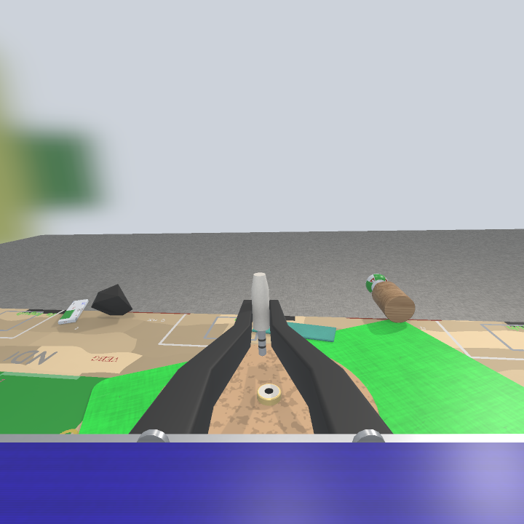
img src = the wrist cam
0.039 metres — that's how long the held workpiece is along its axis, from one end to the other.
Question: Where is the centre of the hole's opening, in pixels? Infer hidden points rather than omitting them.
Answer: [268, 391]

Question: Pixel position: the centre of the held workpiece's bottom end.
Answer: [262, 354]

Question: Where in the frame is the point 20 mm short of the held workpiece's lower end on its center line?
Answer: [261, 314]

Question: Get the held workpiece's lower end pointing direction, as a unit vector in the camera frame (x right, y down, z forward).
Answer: [0.04, 0.96, 0.29]

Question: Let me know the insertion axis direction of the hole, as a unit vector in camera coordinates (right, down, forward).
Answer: [0.04, 0.96, 0.29]

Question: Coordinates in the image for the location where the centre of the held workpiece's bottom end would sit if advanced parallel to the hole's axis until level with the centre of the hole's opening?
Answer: [264, 392]

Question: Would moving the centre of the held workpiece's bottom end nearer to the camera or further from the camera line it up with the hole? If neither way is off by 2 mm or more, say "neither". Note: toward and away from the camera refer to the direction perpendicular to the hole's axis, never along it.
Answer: neither
